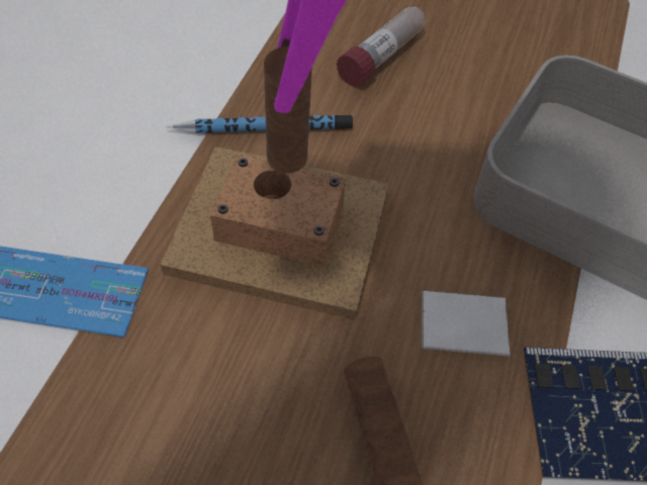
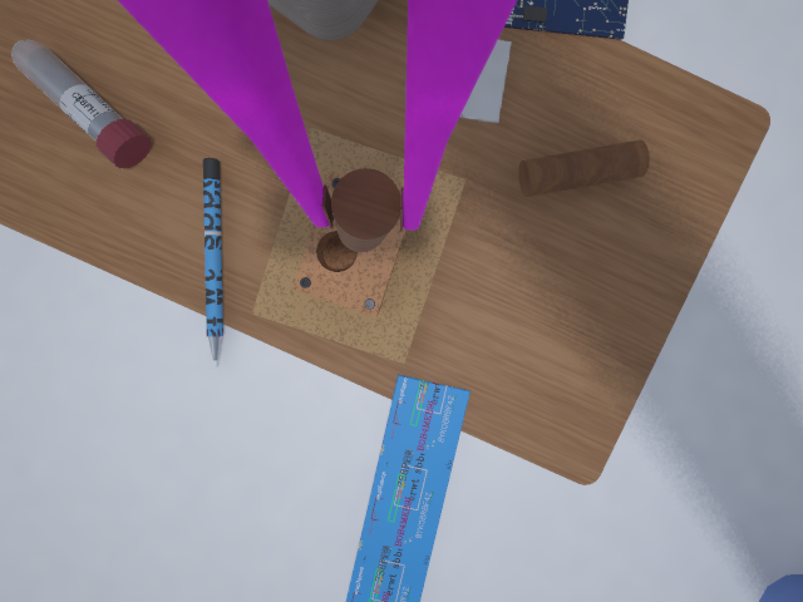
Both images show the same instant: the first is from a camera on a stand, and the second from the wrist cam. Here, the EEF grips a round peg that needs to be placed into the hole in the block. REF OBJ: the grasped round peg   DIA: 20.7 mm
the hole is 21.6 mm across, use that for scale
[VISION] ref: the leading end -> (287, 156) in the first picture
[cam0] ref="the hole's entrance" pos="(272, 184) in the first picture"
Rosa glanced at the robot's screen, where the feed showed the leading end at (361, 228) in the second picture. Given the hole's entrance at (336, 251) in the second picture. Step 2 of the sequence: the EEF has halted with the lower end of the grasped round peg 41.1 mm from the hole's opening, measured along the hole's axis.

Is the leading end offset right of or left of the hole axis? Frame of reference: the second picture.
Right
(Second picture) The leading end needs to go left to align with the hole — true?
Yes
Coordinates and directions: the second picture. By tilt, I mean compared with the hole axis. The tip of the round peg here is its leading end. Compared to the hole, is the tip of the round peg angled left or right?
Left.
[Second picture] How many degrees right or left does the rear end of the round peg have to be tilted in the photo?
6° left.
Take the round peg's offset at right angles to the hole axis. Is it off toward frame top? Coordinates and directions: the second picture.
Yes
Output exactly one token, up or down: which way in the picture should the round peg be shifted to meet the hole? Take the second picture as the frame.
down
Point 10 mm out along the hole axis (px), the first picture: (272, 172)
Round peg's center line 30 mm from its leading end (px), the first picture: (287, 118)
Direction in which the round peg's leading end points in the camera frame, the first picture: [-0.05, 0.49, 0.87]
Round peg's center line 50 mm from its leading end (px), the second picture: (365, 212)
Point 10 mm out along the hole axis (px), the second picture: (334, 250)
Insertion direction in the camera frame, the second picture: [0.00, -0.05, 1.00]
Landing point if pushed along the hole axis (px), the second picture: (368, 236)
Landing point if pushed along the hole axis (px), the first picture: (287, 206)
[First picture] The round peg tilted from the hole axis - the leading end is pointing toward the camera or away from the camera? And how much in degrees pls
Away, 6°
